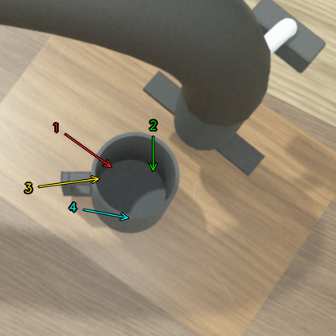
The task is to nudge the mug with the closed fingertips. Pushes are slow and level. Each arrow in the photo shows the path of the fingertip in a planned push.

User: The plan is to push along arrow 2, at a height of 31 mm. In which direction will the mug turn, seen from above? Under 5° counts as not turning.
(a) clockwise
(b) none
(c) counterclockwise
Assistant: a
